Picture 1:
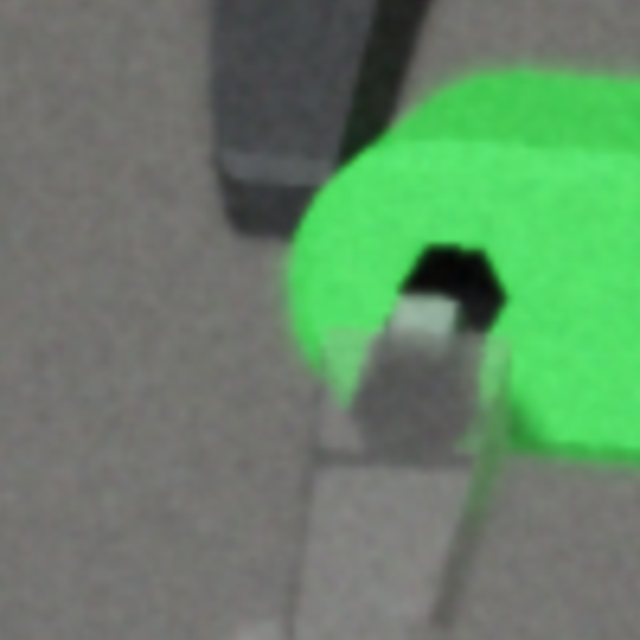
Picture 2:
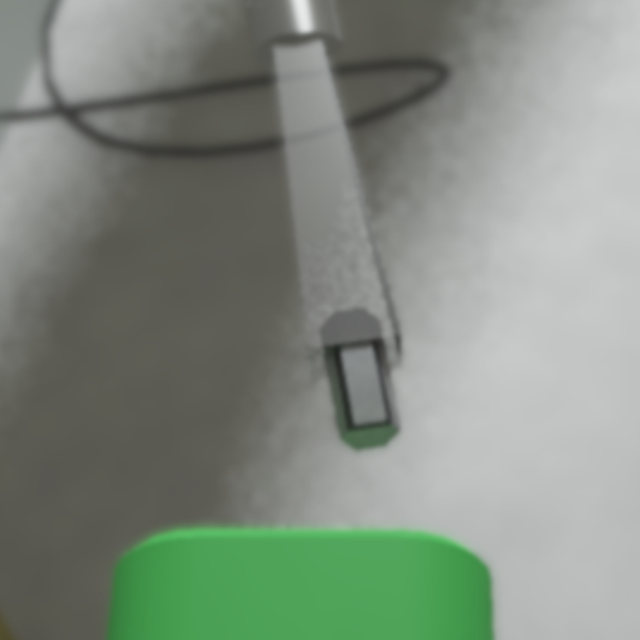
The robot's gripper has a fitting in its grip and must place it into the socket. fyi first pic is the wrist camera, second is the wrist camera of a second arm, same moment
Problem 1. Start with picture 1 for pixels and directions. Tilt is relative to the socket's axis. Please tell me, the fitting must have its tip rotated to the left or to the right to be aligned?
To the right.

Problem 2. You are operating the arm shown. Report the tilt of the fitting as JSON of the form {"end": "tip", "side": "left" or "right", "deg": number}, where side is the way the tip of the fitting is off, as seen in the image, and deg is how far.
{"end": "tip", "side": "left", "deg": 10}

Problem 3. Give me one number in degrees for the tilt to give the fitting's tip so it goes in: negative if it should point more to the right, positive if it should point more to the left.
-10°

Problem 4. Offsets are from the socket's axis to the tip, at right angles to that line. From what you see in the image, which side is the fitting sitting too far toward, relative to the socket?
The right
